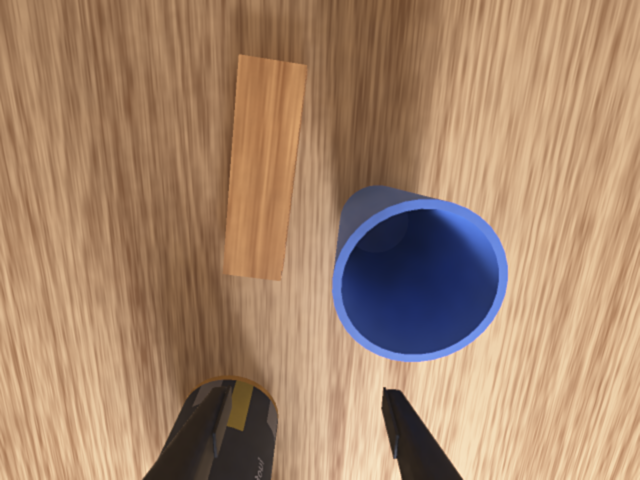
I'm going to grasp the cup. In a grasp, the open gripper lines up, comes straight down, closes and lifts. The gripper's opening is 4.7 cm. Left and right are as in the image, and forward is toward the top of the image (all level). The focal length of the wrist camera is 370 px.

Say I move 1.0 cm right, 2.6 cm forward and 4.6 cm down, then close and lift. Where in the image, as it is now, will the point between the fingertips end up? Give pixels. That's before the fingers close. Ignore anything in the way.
(332, 265)

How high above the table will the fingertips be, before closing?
9.6 cm

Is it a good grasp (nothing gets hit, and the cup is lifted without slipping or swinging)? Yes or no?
Yes

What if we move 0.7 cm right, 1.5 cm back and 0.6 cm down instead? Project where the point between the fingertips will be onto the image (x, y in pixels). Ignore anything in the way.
(327, 421)

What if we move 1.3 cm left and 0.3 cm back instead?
(265, 405)

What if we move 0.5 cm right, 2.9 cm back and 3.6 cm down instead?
(320, 395)

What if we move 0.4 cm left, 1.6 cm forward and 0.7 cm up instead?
(293, 365)
